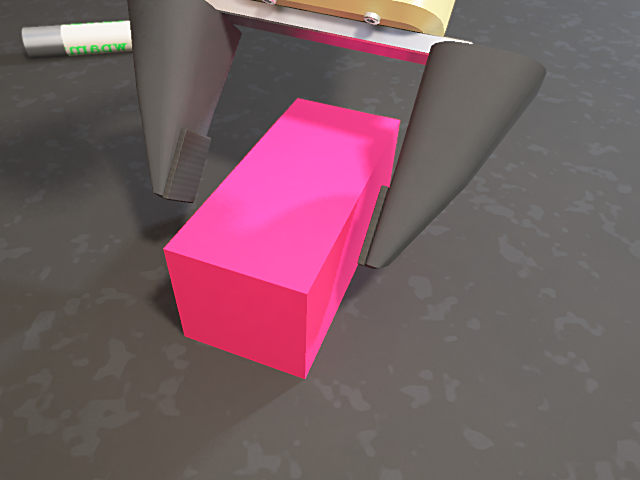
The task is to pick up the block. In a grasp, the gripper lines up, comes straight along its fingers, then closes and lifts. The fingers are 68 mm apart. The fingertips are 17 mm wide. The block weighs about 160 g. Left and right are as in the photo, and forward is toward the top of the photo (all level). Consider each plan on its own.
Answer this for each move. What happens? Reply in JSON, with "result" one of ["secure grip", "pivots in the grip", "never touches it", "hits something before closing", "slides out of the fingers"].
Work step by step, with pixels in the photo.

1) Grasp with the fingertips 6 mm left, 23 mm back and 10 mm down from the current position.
Open fingertips: (153, 268) and (343, 343)
Their height above the table: 20 mm
Way in: clear.
The fingers overlap it by 34 mm from their tips.
Width at the pads: 45 mm
Once gripped, the pads press on it head-on.
Weight: about 160 g
Center of mass: (300, 219)
The pads can hold that.
Answer: {"result": "secure grip"}

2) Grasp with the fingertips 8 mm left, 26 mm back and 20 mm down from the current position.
Open fingertips: (151, 294) and (335, 369)
Their height above the table: 10 mm
Way in: clear.
The fingers overlap it by 48 mm from their tips.
Width at the pads: 44 mm
Once gripped, the pads press on it head-on.
Weight: about 160 g
Center of mass: (300, 219)
The pads can hold that.
Answer: {"result": "secure grip"}

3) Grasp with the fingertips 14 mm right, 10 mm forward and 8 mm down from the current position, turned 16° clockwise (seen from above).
Open fingertips: (242, 188) and (385, 275)
Their height above the table: 22 mm
Way in: a finger hits the block at (285, 119).
Answer: {"result": "hits something before closing"}

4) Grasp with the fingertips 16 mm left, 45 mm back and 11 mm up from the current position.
Open fingertips: (81, 272) and (309, 365)
Their height above the table: 41 mm
Way in: clear.
Between the pads: nothing. They close 5 mm to the side of it.
Answer: {"result": "never touches it"}

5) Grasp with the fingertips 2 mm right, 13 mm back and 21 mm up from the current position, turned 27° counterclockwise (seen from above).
Open fingertips: (145, 207) and (385, 206)
Their height above the table: 51 mm
Way in: clear.
Between the pads: nothing. They close 6 mm short of it.
Answer: {"result": "never touches it"}

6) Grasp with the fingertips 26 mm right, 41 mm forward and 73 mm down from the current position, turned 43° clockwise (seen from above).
Open fingertips: (305, 243) and (362, 341)
Their height above the table: -43 mm
Way in: a finger hits the table at (474, 248).
Answer: {"result": "hits something before closing"}
